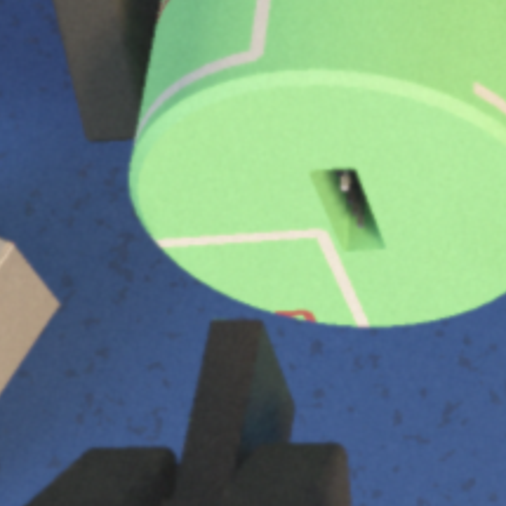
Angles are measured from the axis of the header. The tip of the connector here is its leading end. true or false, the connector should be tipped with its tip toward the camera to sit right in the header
true
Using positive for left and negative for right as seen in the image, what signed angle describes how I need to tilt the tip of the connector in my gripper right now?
3°
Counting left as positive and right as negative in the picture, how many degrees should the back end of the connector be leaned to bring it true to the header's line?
-3°
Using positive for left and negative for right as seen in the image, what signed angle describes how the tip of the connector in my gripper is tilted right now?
-3°
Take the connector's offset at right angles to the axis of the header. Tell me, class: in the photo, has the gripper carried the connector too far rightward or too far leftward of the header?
It has carried it too far leftward.
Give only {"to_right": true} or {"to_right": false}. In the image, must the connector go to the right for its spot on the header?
{"to_right": true}
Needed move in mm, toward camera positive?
-7.8 mm
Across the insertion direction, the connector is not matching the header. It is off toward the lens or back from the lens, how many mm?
Toward the lens, 7.8 mm.
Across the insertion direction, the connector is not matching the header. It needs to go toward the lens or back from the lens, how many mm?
Back from the lens, 7.8 mm.
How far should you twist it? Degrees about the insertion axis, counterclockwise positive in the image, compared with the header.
+4
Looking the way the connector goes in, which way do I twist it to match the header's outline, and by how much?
Counterclockwise, 4°
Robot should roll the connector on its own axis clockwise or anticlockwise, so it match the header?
anticlockwise
